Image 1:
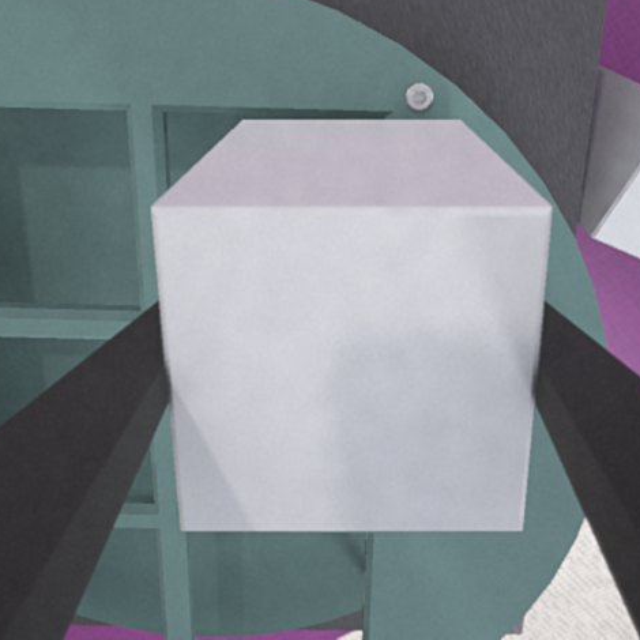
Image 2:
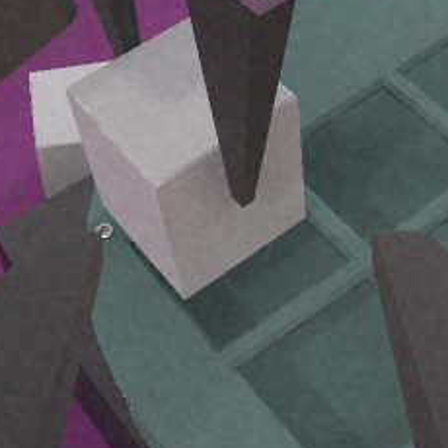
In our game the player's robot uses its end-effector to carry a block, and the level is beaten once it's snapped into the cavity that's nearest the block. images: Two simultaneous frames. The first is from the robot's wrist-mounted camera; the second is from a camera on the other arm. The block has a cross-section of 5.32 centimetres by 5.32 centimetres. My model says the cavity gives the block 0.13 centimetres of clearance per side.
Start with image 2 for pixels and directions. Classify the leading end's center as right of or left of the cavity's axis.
left
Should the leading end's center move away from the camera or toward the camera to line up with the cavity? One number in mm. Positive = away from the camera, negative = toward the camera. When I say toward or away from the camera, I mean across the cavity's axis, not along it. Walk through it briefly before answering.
Image 2: leading end at [202, 212], cavity at [237, 248]
Image 1: leading end at [351, 221], cavity at [273, 221]
Let g be the gap along the axis, d the offset away from image 2's camera, and s the offset to the right in image 2
s ≈ -10.1 mm
In image 2 it looks 15.0 mm out along the axis: 0.56 g + 0.83 d + 0.02 s = 15.0
In image 1 it looks 18.7 mm across the axis (right is positive): 0.99 d - 0.11 s = 18.7
Solving: g = 0.8 mm, d = 17.8 mm
=> -17.8
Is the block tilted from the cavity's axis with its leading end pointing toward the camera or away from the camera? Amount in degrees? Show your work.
If it were straight, the block would be seen about 36° from end-on
It's seen about 36° from end-on
Its tail end leans 36 - 36 = 0°
=> 0 deg
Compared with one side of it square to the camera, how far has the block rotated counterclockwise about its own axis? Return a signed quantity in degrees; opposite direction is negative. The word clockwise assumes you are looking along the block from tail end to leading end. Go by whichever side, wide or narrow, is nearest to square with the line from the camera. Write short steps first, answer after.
Across its leading end, its midline runs from [144, 250] to [257, 176]
Square to the camera, that would run from [133, 226] to [271, 198]
So it's rolled about 27° counterclockwise
=> 27
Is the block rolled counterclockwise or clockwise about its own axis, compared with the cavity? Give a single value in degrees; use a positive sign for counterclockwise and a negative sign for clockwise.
2
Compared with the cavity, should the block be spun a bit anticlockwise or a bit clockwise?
clockwise
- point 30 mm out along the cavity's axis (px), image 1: [253, 274]
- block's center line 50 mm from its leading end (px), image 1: [351, 327]
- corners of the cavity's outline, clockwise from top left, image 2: [130, 238], [254, 162], [349, 257], [218, 346]
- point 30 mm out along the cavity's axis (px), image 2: [229, 198]
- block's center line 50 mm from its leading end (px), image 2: [184, 123]
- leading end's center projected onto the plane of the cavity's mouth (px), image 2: [202, 214]
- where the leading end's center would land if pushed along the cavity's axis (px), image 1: [351, 219]
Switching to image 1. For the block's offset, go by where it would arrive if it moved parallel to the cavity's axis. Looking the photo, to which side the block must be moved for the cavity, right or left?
Left
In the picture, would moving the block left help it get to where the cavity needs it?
Yes
